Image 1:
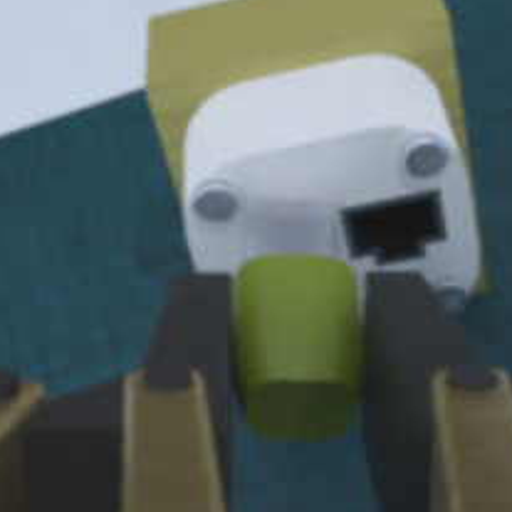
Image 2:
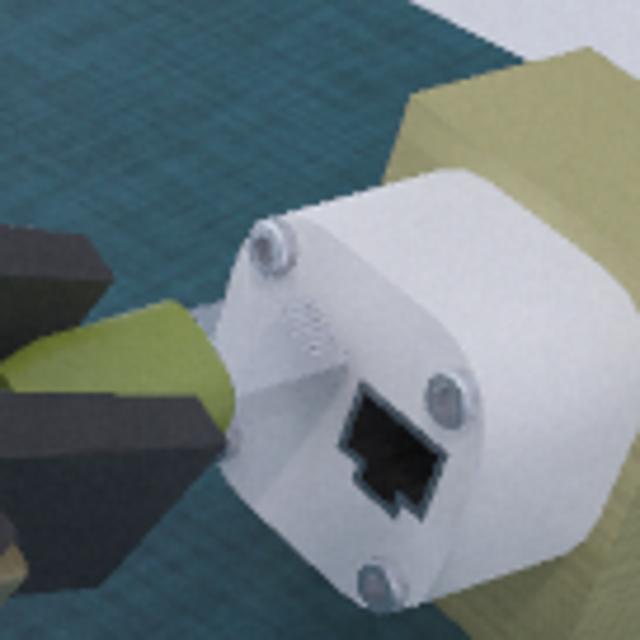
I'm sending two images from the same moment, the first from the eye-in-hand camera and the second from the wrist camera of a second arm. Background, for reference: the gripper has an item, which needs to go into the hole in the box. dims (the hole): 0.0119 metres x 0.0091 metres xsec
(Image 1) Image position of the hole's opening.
(394, 224)
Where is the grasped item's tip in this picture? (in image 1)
(290, 219)
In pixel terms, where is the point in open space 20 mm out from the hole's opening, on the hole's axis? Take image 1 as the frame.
(415, 311)
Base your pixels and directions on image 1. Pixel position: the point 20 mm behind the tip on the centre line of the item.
(295, 315)
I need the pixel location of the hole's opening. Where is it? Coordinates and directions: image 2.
(391, 450)
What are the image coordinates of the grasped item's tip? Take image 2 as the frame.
(313, 339)
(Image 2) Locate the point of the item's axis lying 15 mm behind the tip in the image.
(191, 377)
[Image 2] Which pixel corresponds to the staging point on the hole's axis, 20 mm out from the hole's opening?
(234, 500)
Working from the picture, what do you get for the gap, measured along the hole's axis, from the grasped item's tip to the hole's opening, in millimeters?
0.9
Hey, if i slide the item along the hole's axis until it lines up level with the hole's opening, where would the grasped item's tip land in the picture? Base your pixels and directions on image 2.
(320, 337)
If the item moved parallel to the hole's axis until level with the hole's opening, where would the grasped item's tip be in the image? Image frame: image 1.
(289, 216)
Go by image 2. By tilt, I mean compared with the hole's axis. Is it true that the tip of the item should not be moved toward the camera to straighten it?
Yes
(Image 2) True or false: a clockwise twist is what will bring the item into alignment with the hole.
False
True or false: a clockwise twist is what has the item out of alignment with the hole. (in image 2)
True
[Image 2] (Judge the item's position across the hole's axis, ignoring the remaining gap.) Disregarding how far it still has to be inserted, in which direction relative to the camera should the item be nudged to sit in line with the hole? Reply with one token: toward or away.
toward
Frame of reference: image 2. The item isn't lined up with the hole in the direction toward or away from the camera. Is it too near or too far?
Too far
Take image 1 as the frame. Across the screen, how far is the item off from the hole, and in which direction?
14.1 mm to the left
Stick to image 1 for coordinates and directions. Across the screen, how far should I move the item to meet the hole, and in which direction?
14.1 mm to the right
